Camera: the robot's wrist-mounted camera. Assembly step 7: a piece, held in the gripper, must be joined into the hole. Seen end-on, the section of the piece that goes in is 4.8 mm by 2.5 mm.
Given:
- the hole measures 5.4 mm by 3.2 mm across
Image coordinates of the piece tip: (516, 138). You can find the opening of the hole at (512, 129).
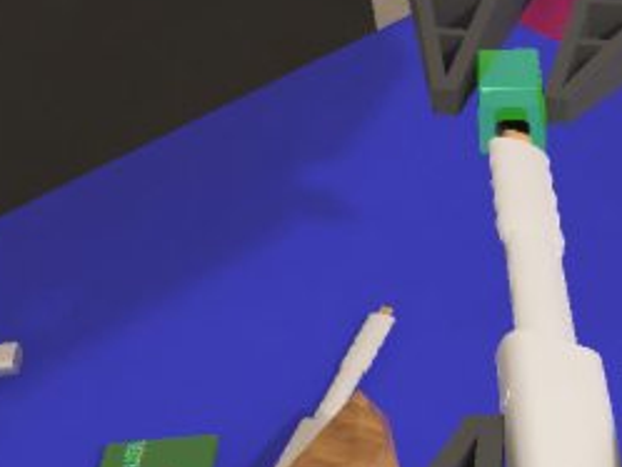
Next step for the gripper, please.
Turn the piece 24° counterclockwise, as seen from its tail end. Shift the piece 3.3 mm to the far side. Then slide it straight in.
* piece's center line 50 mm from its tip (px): (542, 315)
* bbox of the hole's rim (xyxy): [495, 120, 528, 138]
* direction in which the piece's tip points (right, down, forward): [-0.14, -0.50, 0.85]
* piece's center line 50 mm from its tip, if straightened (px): (532, 317)
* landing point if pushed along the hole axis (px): (513, 111)
